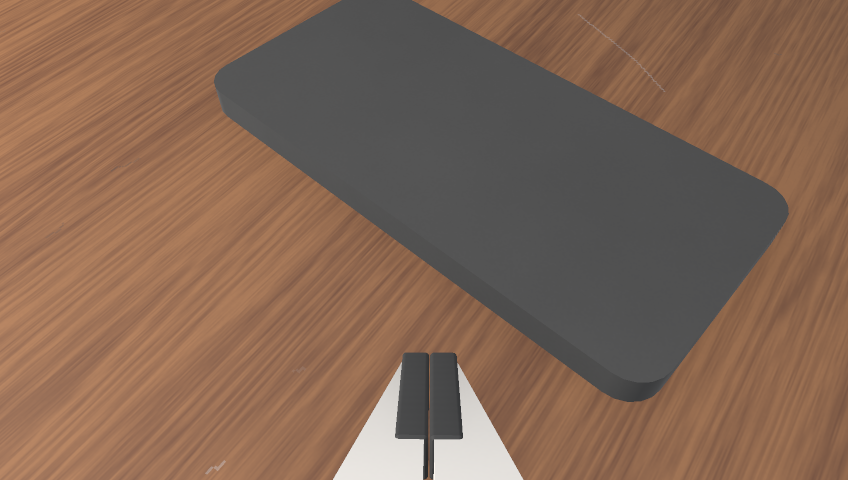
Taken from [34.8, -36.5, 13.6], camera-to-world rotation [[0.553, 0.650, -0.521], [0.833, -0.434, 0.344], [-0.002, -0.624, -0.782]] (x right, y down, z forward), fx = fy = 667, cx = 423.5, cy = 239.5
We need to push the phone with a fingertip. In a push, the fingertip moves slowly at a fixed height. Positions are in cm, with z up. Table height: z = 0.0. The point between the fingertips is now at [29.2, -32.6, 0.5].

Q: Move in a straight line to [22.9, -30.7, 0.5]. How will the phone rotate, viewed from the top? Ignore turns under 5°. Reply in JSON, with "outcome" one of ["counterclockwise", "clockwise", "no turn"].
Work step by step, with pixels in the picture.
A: The push goes from [429, 370] to [361, 165].
In the picture, it goes mostly up.
The center of mass is at [474, 146].
The push's line passes left of the center of mass.
Pushing up, left of the center of mass, turns it clockwise.
Answer: {"outcome": "clockwise"}
